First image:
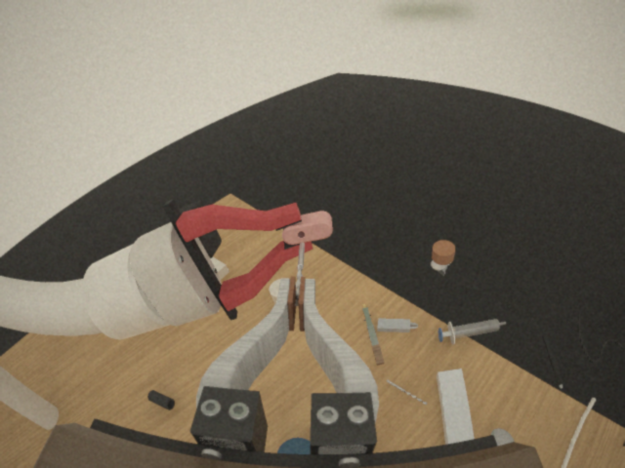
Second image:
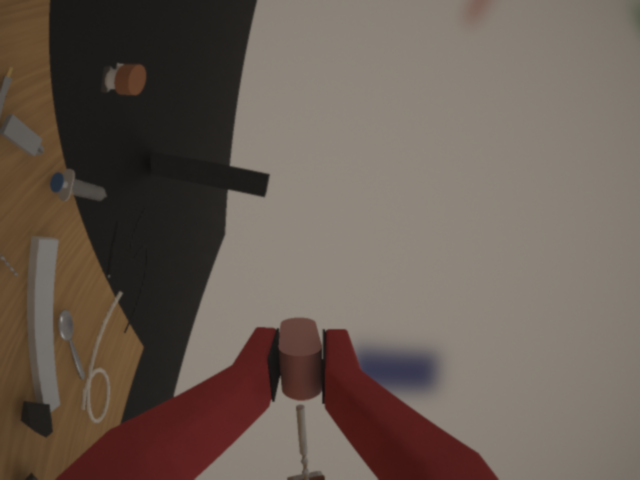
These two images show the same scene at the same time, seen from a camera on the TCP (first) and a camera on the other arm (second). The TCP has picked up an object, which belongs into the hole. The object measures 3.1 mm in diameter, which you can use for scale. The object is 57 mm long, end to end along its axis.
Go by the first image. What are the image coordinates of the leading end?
(302, 244)
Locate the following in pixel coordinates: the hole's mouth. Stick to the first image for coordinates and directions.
(301, 234)
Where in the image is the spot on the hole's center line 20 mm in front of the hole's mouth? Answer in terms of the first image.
(299, 250)
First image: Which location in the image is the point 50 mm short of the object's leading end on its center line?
(298, 295)
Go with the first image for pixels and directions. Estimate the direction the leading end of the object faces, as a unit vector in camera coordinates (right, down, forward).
[0.01, -0.44, 0.90]
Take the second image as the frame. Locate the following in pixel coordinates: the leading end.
(300, 406)
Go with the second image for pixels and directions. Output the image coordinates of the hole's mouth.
(301, 382)
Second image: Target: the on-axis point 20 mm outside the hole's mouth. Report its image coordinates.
(303, 425)
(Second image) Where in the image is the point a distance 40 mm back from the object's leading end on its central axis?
(305, 473)
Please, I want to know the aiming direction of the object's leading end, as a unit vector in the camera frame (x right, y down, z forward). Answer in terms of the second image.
[-0.02, -1.00, -0.08]
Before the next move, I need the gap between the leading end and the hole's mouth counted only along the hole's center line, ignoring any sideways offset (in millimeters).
11 mm
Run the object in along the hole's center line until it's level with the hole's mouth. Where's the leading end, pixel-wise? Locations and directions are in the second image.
(299, 380)
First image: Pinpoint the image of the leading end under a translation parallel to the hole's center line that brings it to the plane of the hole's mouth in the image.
(303, 235)
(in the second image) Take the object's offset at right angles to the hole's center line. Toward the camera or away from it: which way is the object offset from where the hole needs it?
Away
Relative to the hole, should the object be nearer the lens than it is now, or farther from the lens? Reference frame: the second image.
Nearer
